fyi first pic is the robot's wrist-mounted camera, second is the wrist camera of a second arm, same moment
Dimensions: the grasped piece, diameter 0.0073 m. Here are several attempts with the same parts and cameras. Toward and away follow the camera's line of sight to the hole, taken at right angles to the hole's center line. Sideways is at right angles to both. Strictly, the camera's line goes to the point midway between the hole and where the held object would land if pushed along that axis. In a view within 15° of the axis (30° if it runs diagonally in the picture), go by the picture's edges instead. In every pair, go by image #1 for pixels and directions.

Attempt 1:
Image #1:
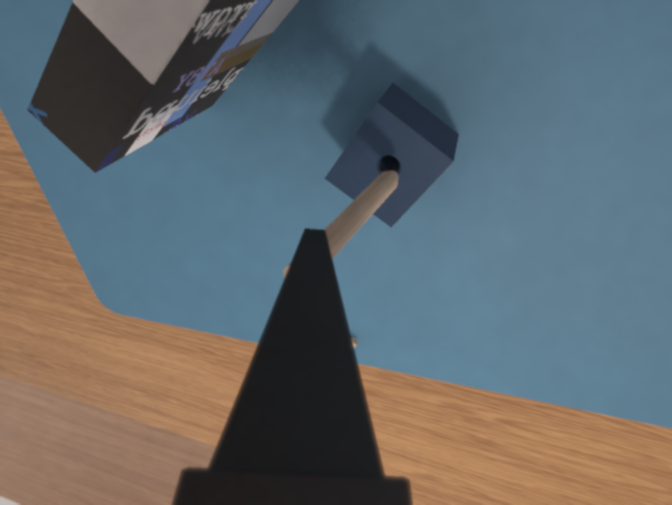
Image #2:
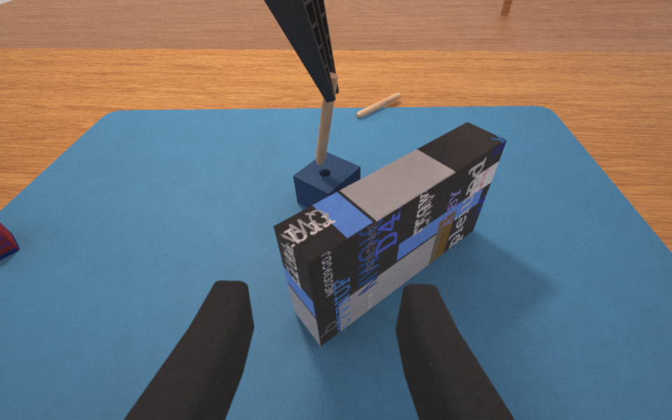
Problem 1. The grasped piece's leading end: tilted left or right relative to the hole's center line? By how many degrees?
right, 10°
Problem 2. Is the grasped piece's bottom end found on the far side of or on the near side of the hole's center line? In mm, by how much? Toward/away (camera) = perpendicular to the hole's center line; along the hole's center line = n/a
near side, 1.5 mm
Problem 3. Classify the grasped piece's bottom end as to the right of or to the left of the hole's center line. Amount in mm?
right, 2.9 mm
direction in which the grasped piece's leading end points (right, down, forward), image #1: [0.46, -0.52, 0.72]
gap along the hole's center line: 9.0 mm

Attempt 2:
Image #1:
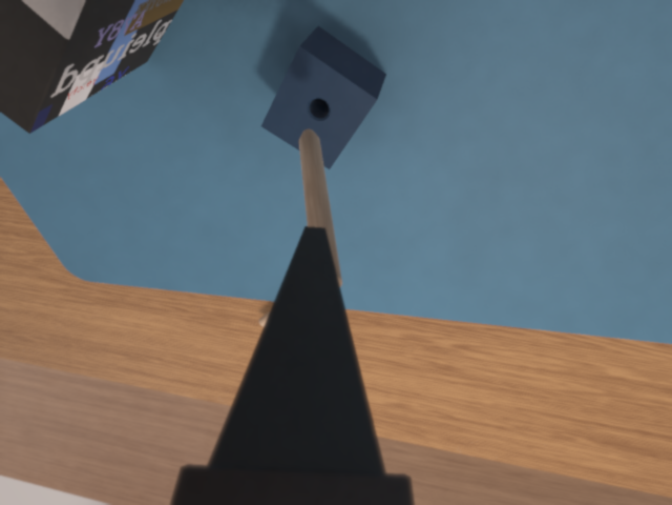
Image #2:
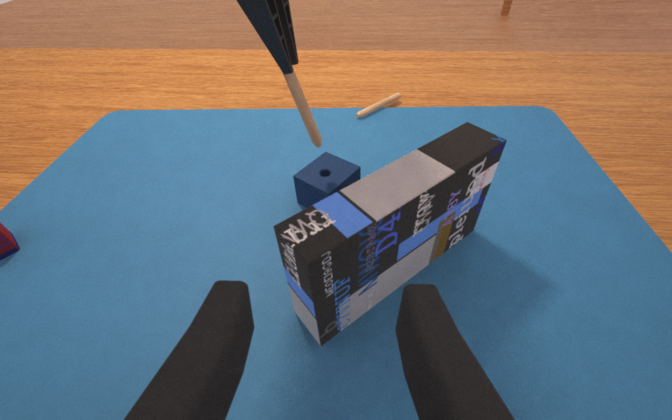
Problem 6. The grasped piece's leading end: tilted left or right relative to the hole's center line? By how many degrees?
left, 20°
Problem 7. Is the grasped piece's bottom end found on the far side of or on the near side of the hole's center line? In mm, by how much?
near side, 2.4 mm
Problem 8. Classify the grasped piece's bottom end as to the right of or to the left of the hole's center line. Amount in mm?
right, 1.4 mm
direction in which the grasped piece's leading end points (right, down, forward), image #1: [-0.12, -0.76, 0.64]
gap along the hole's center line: 24.3 mm

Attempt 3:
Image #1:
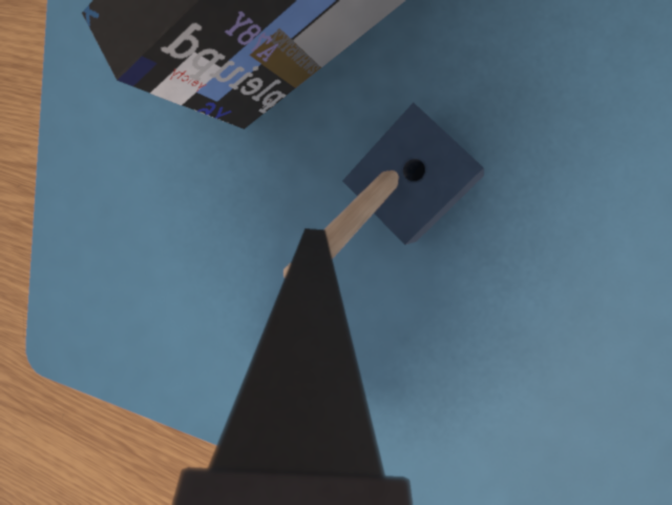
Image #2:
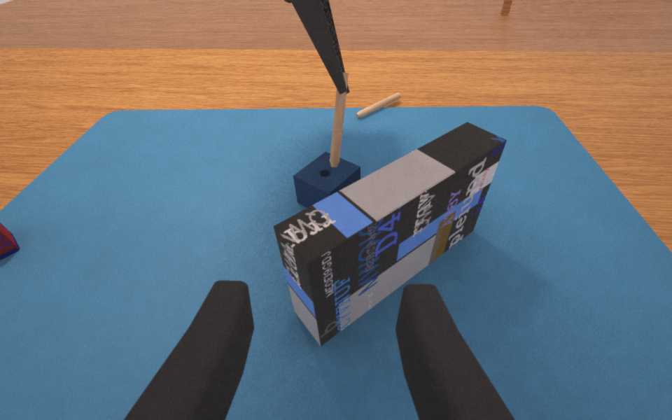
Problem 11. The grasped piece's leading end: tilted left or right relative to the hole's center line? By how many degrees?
right, 11°
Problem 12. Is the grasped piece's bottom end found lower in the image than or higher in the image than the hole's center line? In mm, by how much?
lower, 2.3 mm
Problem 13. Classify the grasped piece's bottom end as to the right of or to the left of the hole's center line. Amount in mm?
left, 7.0 mm
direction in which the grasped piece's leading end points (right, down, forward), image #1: [0.46, -0.52, 0.72]
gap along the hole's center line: 2.8 mm

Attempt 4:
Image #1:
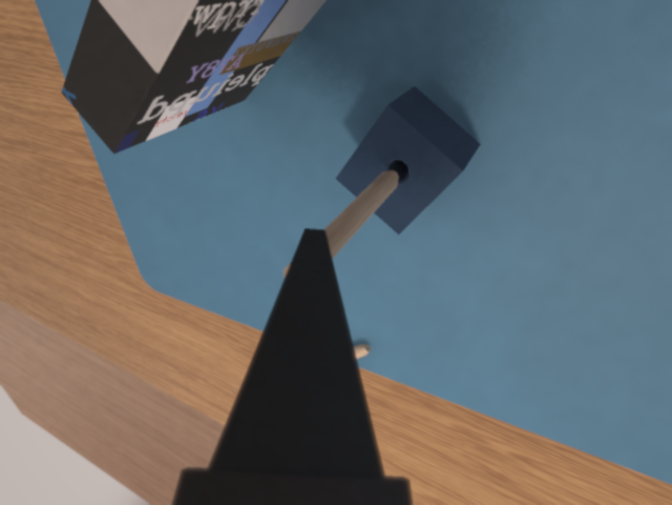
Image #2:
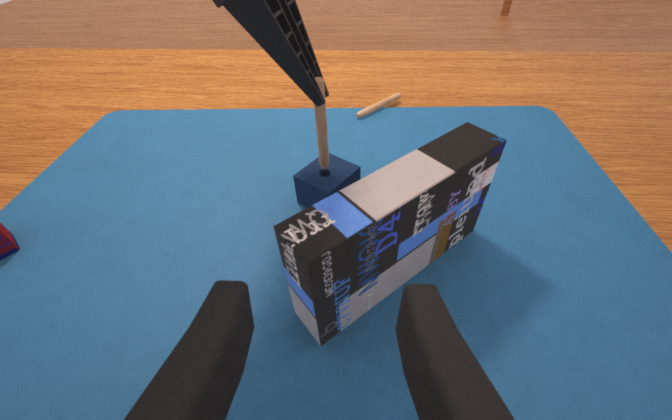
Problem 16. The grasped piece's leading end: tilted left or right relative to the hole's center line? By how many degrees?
0°
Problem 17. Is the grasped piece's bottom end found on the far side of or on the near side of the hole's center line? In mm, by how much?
0.0 mm
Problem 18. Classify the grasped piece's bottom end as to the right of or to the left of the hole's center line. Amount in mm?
0.0 mm
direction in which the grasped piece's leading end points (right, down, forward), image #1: [0.46, -0.52, 0.72]
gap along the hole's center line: 4.9 mm

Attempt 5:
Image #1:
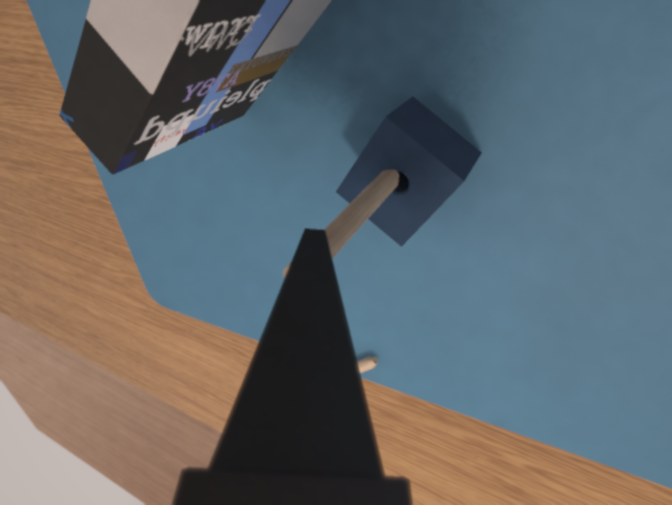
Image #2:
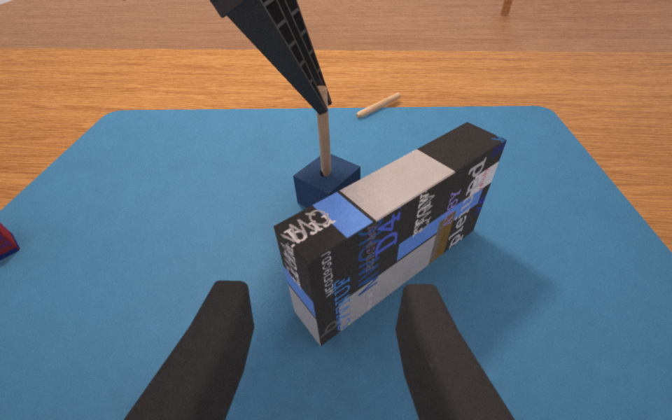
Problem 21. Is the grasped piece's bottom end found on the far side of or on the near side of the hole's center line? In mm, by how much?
near side, 1.4 mm
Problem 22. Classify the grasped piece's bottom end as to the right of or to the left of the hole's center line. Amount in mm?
left, 3.1 mm
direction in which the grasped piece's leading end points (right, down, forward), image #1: [0.47, -0.52, 0.71]
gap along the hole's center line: 0.7 mm
